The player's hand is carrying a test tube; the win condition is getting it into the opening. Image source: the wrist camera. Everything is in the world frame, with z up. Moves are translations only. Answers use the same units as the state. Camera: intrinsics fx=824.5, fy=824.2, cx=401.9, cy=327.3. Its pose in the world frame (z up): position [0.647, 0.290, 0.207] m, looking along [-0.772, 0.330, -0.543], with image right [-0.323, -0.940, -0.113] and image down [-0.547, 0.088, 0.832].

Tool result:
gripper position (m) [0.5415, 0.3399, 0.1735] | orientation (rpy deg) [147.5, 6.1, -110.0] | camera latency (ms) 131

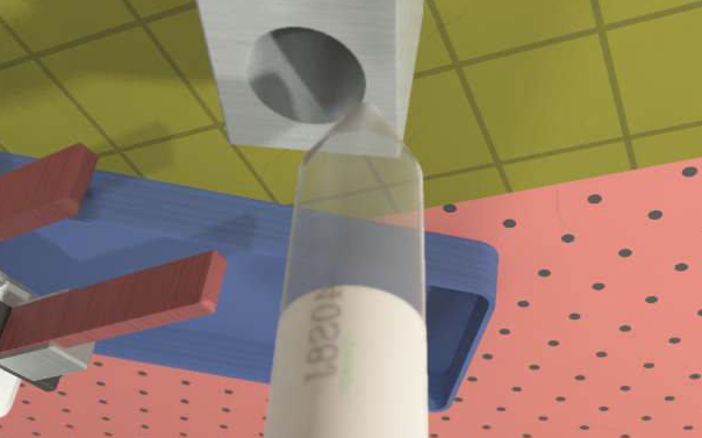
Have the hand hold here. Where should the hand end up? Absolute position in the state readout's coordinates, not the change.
[0.5415, 0.3399, 0.1735]
